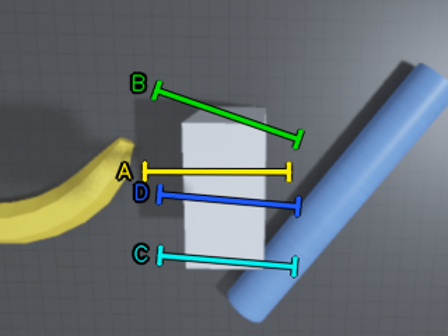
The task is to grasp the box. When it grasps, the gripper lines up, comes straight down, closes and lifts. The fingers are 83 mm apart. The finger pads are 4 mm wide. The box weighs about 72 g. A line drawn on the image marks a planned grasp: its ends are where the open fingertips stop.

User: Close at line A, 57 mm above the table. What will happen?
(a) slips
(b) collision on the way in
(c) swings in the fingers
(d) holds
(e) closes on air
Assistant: d
